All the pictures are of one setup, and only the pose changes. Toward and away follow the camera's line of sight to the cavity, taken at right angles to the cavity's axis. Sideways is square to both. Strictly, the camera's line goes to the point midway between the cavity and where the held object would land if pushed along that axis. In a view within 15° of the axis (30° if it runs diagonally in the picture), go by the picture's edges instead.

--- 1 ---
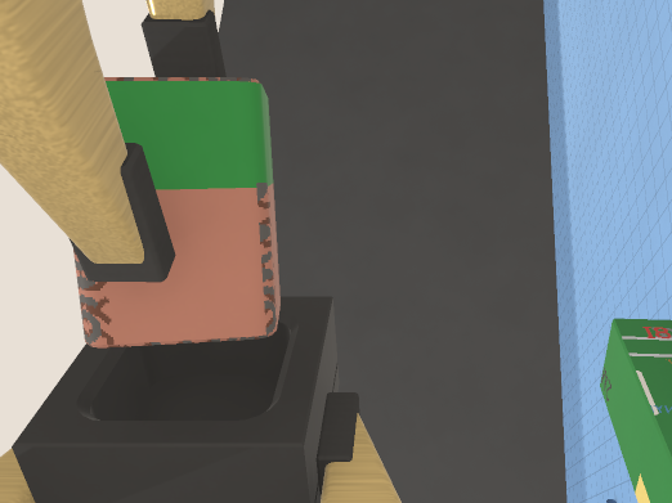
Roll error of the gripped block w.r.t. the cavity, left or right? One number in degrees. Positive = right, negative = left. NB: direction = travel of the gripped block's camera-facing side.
9
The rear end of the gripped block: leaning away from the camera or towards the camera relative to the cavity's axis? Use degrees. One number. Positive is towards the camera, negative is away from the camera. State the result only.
-19
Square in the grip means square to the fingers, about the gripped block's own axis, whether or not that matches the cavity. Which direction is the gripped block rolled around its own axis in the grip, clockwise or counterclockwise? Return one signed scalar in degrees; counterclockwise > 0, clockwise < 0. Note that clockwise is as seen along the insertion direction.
10
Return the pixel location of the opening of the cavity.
(196,358)
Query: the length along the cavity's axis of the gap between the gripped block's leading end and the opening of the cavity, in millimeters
11.6 mm

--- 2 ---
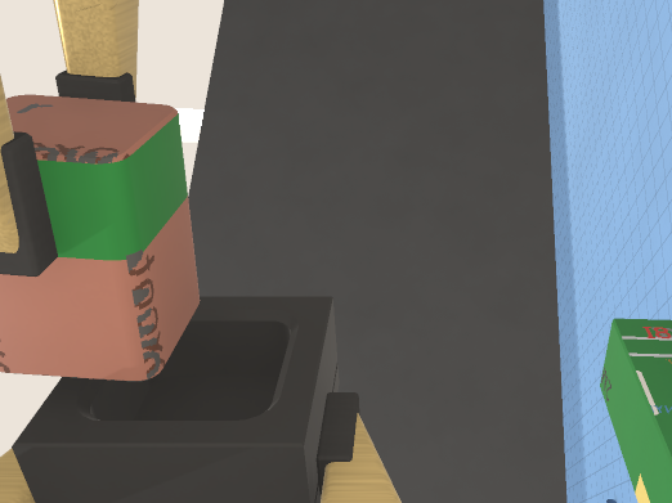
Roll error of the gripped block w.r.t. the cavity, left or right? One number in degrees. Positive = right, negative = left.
-1
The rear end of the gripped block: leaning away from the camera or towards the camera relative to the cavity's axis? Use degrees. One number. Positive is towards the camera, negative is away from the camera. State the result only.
2
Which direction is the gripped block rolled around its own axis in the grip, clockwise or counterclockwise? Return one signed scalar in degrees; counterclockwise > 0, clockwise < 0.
0
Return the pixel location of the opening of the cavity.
(196,358)
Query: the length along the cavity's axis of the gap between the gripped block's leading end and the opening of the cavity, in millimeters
6.3 mm
